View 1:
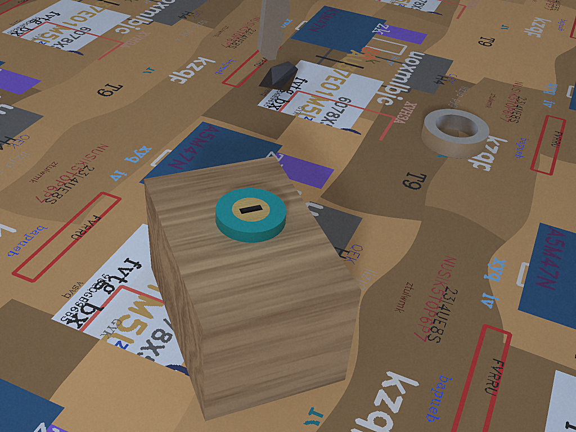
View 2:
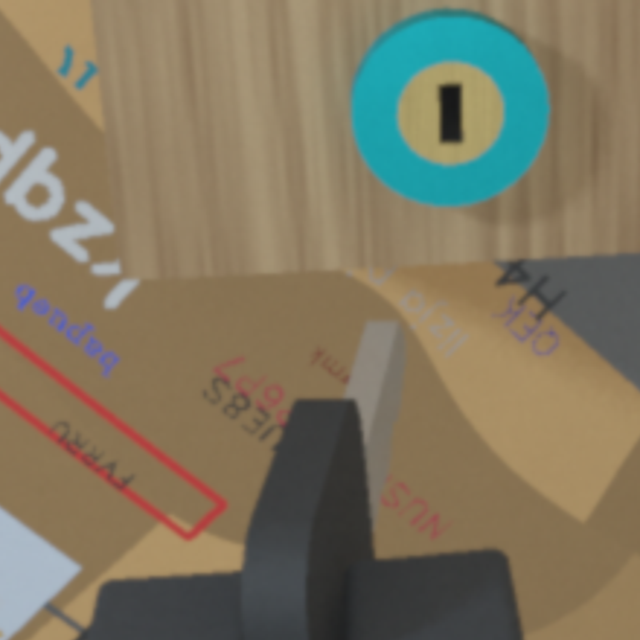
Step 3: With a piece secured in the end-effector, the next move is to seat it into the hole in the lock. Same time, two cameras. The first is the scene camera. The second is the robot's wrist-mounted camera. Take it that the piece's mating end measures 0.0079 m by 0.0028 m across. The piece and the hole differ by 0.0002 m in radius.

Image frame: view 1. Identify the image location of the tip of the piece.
(270, 57)
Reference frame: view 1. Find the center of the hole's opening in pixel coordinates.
(250, 209)
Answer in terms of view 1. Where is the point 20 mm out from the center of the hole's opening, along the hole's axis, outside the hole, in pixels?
(252, 165)
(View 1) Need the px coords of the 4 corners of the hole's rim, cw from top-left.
(238, 208), (260, 204), (263, 209), (241, 214)
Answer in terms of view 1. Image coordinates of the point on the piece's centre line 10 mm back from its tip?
(273, 28)
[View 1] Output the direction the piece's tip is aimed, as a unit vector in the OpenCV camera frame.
[-0.12, 0.66, 0.74]
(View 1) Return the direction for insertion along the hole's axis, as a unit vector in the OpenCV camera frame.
[-0.06, 0.77, 0.64]
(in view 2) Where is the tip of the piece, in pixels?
(390, 347)
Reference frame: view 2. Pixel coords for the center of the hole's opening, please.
(450, 113)
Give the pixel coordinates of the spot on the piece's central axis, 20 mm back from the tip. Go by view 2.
(360, 461)
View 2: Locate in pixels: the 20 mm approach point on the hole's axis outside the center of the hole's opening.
(465, 164)
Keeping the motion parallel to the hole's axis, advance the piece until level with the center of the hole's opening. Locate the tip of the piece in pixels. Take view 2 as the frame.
(366, 119)
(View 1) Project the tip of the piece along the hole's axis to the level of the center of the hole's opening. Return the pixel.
(261, 228)
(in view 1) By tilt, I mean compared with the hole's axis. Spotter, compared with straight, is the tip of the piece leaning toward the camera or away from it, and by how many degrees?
Away from the camera, 9°
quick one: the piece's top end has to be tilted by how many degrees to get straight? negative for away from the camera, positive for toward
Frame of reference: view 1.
-9°
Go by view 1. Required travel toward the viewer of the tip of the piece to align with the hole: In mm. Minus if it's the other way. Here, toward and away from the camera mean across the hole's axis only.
-10.3
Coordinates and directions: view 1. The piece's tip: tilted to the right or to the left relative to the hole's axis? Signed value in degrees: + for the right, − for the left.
-3
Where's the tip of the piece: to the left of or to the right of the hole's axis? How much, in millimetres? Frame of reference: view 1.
4.2 mm right
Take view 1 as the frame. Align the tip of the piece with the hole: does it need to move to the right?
no
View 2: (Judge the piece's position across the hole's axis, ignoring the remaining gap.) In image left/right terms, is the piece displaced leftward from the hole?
Yes
